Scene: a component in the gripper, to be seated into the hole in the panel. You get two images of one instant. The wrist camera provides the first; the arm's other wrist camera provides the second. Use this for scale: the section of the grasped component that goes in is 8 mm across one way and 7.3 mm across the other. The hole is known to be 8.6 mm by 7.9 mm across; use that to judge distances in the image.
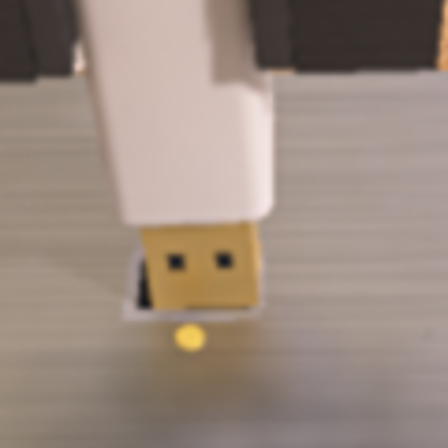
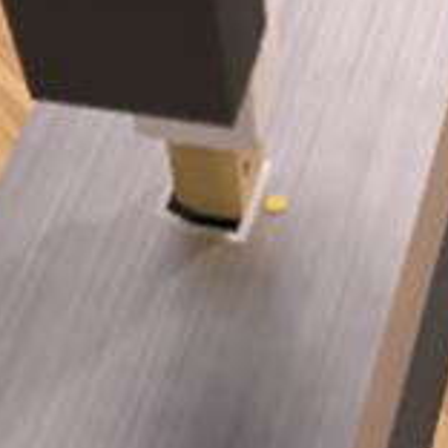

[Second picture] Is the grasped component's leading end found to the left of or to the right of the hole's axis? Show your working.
Tip at (218, 185), hole at (211, 193)
Gap along the axis ≈ 0.2 mm
Pushed straight in, it lands at (218, 186)
Its miss has a component of 7.8 px to the right
Scale that way ≈ 10.09 px/mm
Offset = 7.8 / 10.09 = 0.8 mm
Answer: right
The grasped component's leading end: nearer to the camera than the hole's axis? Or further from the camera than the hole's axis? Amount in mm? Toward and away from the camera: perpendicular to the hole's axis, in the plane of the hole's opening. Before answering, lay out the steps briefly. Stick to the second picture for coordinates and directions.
The second picture: tip at (218, 185), hole at (211, 193)
The first picture: tip at (208, 273), hole at (195, 270)
Let g be the gap along the axis, d the offset away from the second picture's camera, and s the offset to the right in the second picture
s ≈ 0.8 mm
In the second picture it looks 0.7 mm out along the axis: 0.65 g + 0.76 d = 0.7
In the first picture it looks 0.9 mm across the axis (right is positive): 0.98 d + 0.22 s = 0.9
Solving: g = 0.2 mm, d = 0.7 mm
Answer: further, 0.7 mm
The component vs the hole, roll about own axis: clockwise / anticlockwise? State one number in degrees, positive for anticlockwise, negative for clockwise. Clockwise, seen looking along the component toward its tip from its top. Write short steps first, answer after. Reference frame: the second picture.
Across its tip, its midline runs from (183, 180) to (253, 191)
Matched to the hole, that would run from (183, 179) to (253, 191)
So it's rolled about 2° anticlockwise
Answer: 2
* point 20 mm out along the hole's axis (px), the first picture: (170, 83)
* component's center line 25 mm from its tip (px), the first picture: (176, 33)
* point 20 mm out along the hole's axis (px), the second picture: (192, 49)
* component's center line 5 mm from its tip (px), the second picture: (214, 152)
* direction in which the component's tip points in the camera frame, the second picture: [0.02, 0.62, 0.78]
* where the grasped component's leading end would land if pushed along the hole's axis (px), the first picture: (208, 274)
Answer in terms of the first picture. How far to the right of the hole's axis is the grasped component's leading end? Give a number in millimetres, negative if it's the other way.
0.9
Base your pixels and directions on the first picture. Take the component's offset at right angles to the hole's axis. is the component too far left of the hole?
no
